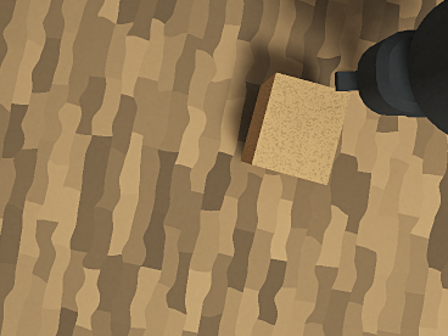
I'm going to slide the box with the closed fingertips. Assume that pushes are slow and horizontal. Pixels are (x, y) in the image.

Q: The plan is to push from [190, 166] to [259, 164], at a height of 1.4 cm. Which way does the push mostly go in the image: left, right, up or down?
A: right

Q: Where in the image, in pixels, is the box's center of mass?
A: [290, 130]

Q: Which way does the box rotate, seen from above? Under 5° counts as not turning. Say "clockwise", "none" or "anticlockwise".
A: anticlockwise
